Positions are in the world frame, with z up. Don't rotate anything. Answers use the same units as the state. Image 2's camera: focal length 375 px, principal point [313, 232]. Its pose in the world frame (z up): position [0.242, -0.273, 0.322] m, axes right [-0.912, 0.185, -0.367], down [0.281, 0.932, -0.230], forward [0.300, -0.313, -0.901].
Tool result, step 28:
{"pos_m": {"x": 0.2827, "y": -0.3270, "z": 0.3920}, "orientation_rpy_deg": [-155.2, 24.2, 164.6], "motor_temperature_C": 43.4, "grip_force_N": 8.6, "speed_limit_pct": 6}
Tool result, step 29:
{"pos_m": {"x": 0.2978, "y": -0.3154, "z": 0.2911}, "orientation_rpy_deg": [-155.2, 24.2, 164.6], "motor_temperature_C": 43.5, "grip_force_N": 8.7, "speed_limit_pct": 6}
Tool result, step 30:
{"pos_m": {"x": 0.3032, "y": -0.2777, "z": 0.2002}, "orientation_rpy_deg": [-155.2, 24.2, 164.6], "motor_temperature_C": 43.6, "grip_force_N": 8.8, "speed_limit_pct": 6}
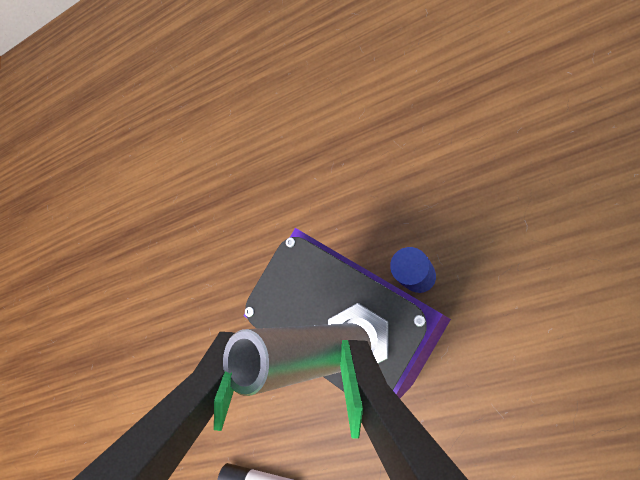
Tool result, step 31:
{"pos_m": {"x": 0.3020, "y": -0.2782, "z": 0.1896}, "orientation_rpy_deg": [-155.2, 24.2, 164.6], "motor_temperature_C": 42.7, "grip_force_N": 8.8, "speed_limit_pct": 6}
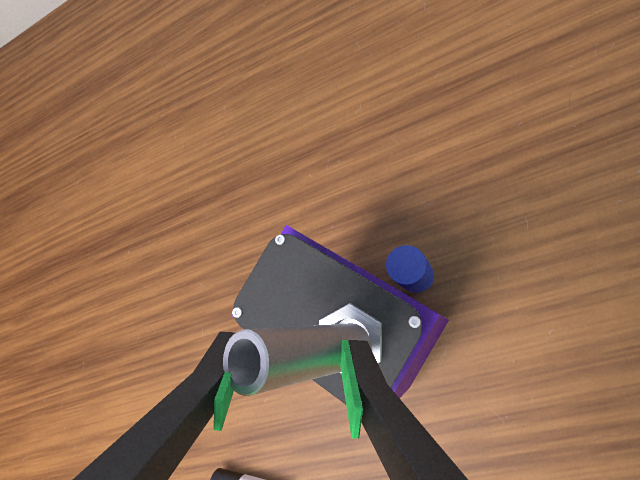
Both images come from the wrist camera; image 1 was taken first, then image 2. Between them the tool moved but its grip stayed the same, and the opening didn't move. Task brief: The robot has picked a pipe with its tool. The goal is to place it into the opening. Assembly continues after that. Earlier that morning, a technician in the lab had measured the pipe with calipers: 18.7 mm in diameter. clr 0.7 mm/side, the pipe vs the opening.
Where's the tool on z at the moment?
0.1896
